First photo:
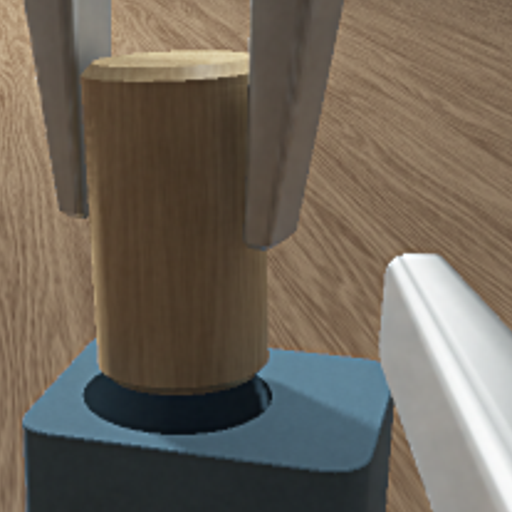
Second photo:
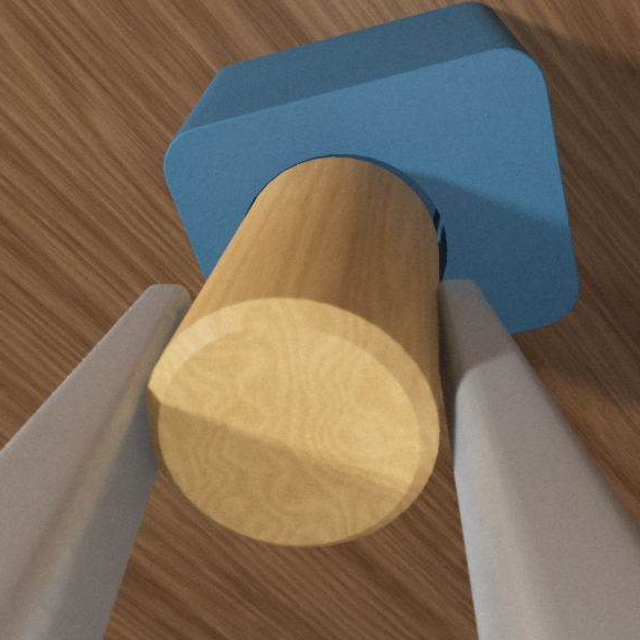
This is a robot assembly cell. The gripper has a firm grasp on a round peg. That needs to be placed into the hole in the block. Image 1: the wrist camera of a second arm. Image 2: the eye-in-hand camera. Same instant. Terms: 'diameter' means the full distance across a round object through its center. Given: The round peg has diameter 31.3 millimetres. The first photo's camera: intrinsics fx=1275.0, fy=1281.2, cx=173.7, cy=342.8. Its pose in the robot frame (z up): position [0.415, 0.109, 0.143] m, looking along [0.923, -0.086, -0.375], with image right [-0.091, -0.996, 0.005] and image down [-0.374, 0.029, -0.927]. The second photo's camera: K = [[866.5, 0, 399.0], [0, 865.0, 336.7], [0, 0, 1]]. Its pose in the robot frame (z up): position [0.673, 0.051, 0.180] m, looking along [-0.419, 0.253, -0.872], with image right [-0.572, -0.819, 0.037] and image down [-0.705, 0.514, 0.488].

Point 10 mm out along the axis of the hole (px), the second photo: (342, 280)
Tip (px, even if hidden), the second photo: (341, 249)
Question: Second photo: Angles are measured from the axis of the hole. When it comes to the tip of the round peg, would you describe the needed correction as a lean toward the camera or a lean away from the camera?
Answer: Toward
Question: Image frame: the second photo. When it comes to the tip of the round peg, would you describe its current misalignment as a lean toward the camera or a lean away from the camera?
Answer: Away
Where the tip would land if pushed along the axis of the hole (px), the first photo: (183, 387)
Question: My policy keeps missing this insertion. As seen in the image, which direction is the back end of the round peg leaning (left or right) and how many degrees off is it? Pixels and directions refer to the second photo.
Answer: Left, 5 degrees
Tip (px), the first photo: (184, 369)
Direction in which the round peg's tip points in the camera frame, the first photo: [0.04, 0.95, 0.31]
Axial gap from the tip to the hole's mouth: 3.7 mm
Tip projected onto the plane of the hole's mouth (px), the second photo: (342, 240)
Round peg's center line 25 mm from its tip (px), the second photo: (323, 315)
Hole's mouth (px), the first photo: (177, 393)
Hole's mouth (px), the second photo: (343, 255)
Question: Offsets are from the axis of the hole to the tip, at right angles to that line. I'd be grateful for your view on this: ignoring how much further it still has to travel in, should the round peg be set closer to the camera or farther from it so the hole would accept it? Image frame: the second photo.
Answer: farther
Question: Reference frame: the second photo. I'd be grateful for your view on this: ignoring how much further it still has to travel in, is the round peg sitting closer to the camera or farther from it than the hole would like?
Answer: closer
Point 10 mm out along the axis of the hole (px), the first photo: (177, 342)
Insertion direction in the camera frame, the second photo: [-0.04, -0.49, 0.87]
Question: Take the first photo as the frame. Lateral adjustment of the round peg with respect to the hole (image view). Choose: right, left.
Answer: Left
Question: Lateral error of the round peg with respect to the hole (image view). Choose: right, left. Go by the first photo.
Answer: Right
